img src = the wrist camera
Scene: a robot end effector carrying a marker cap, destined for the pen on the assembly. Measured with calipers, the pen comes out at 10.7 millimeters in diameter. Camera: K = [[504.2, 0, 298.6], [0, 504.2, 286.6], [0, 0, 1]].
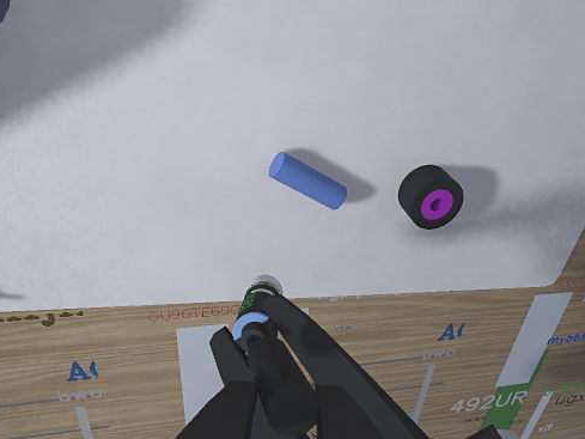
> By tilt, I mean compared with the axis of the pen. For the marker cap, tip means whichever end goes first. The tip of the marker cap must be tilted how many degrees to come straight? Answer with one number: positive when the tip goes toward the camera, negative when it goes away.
+8°
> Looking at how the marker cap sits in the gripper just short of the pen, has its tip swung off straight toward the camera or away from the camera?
Its tip has swung 8° away from the camera.
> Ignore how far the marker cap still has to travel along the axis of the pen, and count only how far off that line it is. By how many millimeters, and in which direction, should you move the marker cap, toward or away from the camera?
0.9 mm toward the camera
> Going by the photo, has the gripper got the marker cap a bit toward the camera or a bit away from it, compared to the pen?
A bit away from the camera, 0.9 mm.
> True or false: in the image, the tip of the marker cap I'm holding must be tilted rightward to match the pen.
True
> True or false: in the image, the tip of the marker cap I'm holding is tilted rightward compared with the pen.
False
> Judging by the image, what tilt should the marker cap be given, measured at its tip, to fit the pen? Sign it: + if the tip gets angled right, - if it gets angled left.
10°
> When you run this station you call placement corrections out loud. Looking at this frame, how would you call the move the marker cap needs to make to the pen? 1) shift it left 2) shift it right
1
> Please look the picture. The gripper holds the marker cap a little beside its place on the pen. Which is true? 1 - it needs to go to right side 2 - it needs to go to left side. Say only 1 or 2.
2
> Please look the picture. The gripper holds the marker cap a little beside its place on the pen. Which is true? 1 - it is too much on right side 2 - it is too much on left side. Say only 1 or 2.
1
